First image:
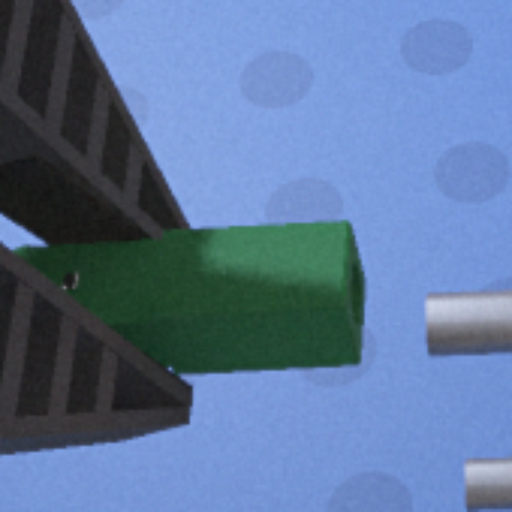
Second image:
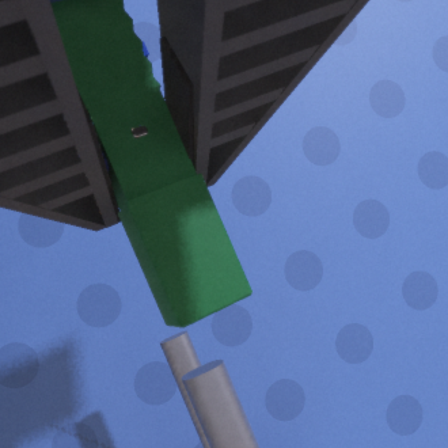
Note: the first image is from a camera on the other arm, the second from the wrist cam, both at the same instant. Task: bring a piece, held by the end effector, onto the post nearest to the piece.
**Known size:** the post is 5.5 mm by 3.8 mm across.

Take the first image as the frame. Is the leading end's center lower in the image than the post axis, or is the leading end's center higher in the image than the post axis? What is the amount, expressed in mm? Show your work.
Leading end at [356, 293], post at [428, 324]
Gap along the axis ≈ 6.1 mm
Pushed straight on, it lands at [429, 290]
Its miss has a component of 34.3 px up in the image
Scale that way ≈ 12.21 px/mm
Offset = 34.3 / 12.21 = 2.8 mm
=> Higher, 2.8 mm
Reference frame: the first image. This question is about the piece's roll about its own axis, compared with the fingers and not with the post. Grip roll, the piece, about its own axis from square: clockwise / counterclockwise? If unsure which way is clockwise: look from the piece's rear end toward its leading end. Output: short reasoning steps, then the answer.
Across its leading end, its midline runs from [353, 338] to [359, 250]
Square in the fingers, that would run from [354, 343] to [357, 244]
So it's rolled about 8° counterclockwise
=> Counterclockwise
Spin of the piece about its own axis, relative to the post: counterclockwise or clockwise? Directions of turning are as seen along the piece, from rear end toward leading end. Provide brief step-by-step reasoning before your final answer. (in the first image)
Across its leading end, its midline runs from [353, 338] to [359, 250]
Matched to the post, that would run from [354, 343] to [357, 244]
So it's rolled about 8° counterclockwise
=> Counterclockwise
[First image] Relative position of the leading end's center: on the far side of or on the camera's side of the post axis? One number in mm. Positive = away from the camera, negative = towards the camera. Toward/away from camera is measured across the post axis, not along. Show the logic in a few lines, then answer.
The first image: leading end at [356, 293], post at [428, 324]
The second image: leading end at [208, 310], post at [202, 369]
Let g be the gap along the axis, d the offset away from the first image's camera, and s the offset downward in the first image
s ≈ -2.8 mm
In the first image it looks 5.8 mm out along the axis: 0.99 g - 0.11 d = 5.8
In the second image it looks 3.4 mm across the axis (right is positive): 0.46 d - 0.89 s = 3.4
Solving: g = 6.1 mm, d = 2.0 mm
=> 2.0
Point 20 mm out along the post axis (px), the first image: [181, 333]
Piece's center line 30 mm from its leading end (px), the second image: [109, 82]
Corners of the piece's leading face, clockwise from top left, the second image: [165, 327], [231, 295], [255, 293], [181, 329]
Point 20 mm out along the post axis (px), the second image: [137, 214]
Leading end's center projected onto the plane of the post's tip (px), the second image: [228, 357]
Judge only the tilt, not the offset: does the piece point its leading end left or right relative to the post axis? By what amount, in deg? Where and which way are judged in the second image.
Right, 1°
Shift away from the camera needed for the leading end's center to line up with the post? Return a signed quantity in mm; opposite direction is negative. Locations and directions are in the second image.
-0.5
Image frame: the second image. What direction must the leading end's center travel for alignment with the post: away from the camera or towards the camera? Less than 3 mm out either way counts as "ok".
ok
